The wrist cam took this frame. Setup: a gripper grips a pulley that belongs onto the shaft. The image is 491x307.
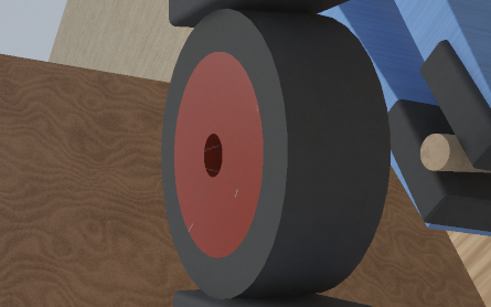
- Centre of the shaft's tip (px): (434, 152)
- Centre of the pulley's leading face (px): (304, 155)
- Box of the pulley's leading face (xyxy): [241, 14, 394, 292]
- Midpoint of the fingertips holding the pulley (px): (225, 158)
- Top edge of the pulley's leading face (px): (308, 16)
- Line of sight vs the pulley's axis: 58°
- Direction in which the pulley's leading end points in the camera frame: [0.96, -0.01, 0.29]
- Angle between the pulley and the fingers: 90°
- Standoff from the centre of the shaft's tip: 27 mm
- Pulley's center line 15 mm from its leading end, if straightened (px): (220, 151)
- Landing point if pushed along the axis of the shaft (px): (436, 161)
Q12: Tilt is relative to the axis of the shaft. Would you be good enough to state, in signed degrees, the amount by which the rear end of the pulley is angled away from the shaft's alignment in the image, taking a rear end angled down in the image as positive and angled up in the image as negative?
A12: +2°
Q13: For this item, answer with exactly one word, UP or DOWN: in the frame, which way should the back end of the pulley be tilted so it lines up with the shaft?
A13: UP
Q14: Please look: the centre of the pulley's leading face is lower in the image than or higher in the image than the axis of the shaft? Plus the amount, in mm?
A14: Lower, 1 mm
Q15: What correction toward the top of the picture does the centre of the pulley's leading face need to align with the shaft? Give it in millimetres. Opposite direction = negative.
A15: 1
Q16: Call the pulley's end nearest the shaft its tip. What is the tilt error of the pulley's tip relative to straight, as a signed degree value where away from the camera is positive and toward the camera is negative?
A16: -6°
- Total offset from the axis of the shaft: 2 mm
